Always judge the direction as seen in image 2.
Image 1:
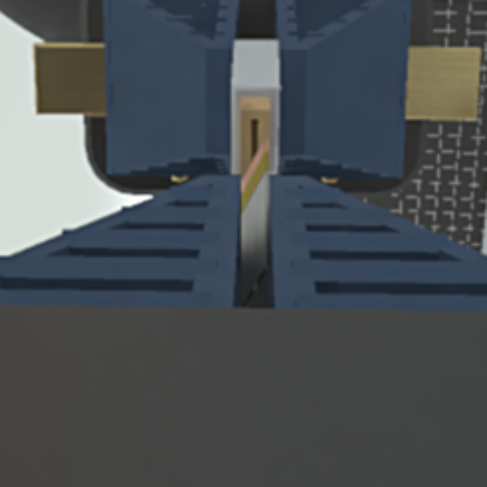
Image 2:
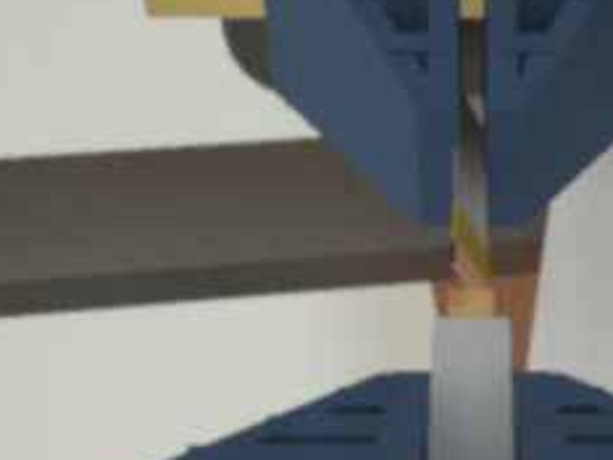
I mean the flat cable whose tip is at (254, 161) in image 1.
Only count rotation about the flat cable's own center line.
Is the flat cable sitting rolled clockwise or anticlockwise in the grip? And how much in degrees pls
anticlockwise, 25°
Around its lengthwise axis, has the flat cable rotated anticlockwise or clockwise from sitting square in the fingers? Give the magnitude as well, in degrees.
anticlockwise, 25°
